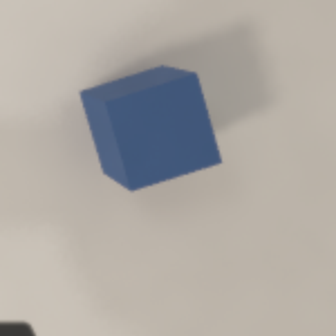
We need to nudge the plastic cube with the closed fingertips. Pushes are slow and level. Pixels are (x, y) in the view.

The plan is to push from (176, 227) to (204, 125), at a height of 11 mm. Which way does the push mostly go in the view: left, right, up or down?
up

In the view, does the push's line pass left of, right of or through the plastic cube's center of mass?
Right of it

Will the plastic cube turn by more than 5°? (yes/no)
yes
